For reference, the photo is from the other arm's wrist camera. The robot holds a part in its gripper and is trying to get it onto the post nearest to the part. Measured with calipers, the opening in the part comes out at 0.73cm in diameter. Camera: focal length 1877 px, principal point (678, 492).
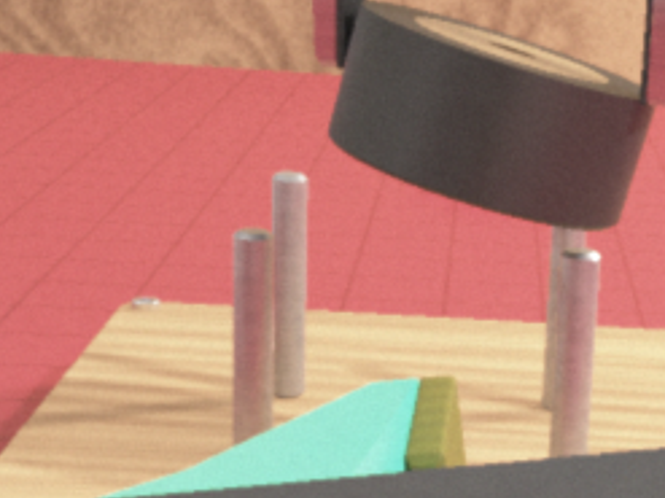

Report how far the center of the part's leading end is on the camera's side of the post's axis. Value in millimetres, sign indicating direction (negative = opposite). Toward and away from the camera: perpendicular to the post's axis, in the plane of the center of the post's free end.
3.6

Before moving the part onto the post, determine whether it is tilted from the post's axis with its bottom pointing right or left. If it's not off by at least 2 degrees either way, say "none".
Left

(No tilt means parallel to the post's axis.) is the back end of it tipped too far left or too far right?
right

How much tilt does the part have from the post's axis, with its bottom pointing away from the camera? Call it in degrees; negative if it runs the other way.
-1

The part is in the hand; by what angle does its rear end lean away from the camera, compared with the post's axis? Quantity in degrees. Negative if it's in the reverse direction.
1

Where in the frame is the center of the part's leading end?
(474, 180)

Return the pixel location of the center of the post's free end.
(580, 250)

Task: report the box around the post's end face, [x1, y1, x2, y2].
[565, 247, 595, 253]

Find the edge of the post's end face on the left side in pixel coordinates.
(565, 249)

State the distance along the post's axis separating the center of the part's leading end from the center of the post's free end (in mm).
10.1 mm

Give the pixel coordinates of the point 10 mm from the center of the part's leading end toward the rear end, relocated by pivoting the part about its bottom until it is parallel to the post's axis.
(477, 111)

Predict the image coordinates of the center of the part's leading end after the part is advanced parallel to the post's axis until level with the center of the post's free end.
(471, 248)
